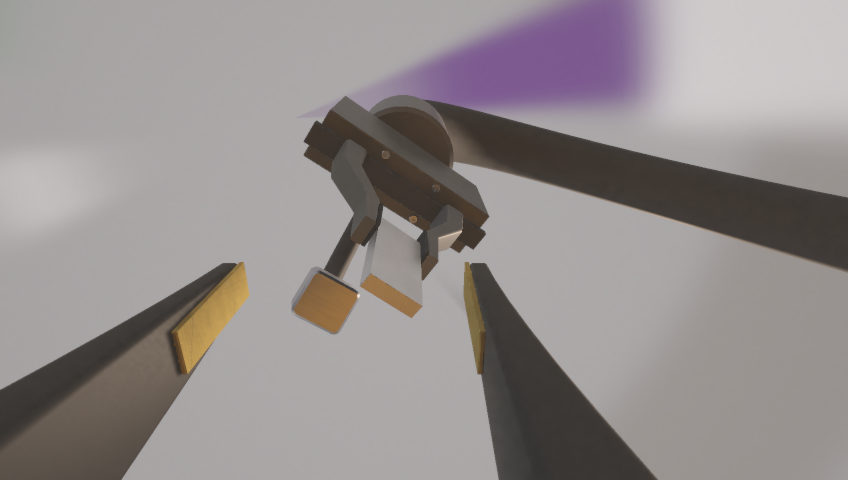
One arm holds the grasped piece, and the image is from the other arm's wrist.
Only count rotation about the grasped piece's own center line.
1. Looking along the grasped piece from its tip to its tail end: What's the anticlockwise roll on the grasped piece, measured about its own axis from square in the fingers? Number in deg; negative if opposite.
-3
